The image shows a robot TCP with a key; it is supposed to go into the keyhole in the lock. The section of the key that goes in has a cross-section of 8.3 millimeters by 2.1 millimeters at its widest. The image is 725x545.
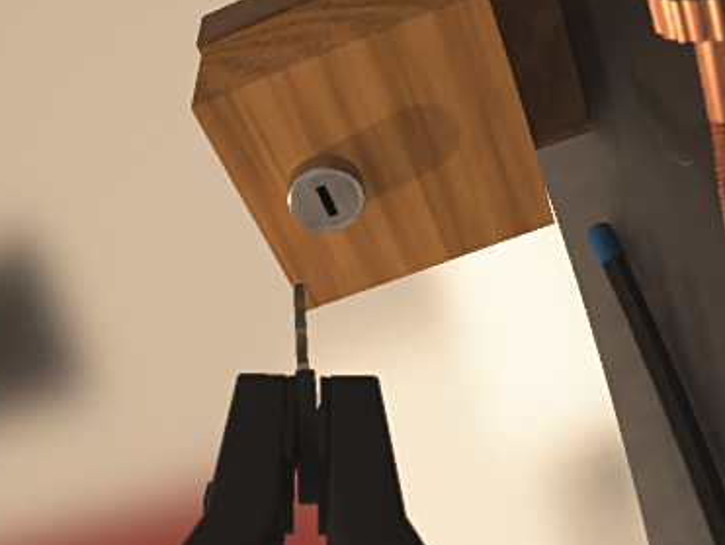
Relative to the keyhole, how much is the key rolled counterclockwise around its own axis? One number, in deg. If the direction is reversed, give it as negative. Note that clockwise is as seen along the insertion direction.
-24
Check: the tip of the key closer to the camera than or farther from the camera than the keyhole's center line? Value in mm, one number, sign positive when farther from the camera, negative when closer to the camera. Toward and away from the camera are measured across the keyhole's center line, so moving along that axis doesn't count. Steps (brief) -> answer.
Tip at (298, 286), keyhole at (327, 201)
Gap along the axis ≈ 24.0 mm
Pushed straight in, it lands at (294, 220)
Its miss has a component of 16.4 px farther from the camera
Scale that way ≈ 3.65 px/mm
Offset = 16.4 / 3.65 = 4.5 mm
Answer: 4.5
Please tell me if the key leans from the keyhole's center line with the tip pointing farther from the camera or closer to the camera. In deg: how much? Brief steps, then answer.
If it were straight, the key would be seen about 39° from end-on
It's seen about 36° from end-on
Its tail end leans 39 - 36 = 3° closer to the camera, so its tip points farther from the camera
Answer: 3° farther
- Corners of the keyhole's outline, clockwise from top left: (315, 188), (324, 184), (339, 213), (329, 217)
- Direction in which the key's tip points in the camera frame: [-0.05, -0.60, 0.80]
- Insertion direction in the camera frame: [-0.05, -0.64, 0.77]
